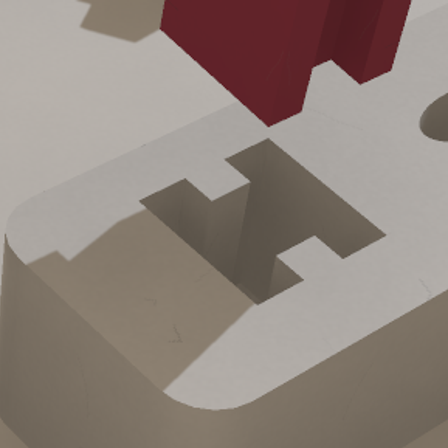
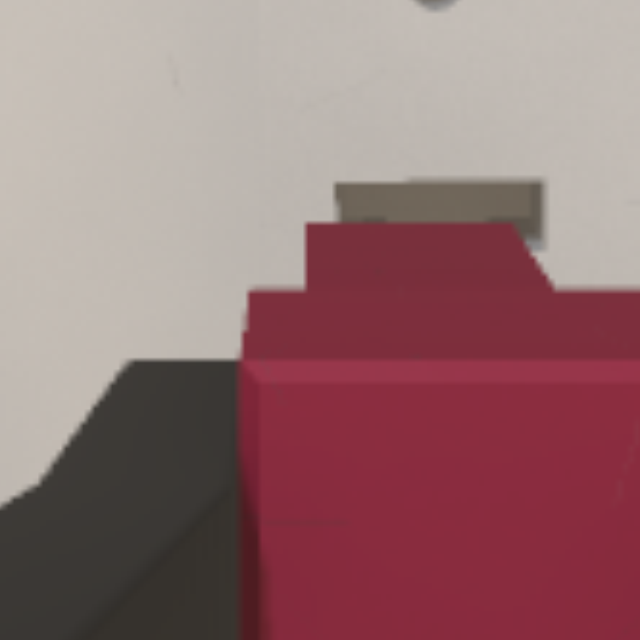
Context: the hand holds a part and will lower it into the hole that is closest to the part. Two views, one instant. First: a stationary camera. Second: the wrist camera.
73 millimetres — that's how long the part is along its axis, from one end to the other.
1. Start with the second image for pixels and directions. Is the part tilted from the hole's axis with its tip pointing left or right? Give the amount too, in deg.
3° left
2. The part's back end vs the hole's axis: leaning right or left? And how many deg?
3° right
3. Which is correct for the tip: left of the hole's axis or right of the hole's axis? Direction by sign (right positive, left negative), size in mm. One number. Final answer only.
-3.2
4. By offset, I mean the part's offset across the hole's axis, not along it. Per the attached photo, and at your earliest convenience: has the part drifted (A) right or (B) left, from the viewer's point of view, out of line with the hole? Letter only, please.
B
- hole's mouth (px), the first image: (263, 218)
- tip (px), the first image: (275, 49)
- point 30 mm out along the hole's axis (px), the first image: (306, 1)
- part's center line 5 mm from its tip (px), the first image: (284, 12)
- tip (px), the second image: (408, 323)
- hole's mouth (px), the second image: (441, 284)
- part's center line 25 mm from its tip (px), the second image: (425, 389)
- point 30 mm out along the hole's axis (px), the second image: (448, 348)
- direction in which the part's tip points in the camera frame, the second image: [0.00, 0.00, 1.00]
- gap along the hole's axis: 21.5 mm
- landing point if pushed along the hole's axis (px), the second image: (408, 280)
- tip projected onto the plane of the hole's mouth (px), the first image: (247, 200)
